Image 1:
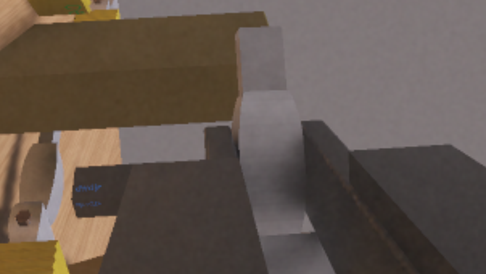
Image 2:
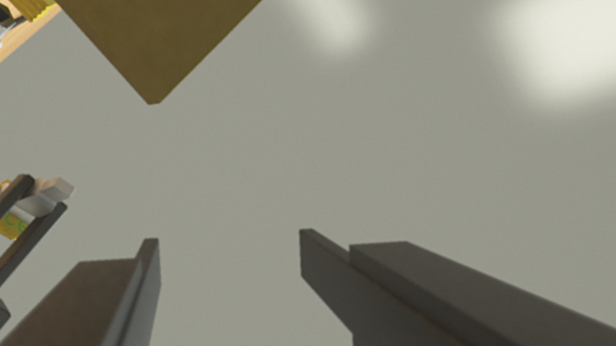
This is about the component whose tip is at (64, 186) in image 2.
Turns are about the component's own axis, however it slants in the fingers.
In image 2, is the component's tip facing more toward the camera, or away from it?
Toward
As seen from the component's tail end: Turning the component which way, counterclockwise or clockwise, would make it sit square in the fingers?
Counterclockwise
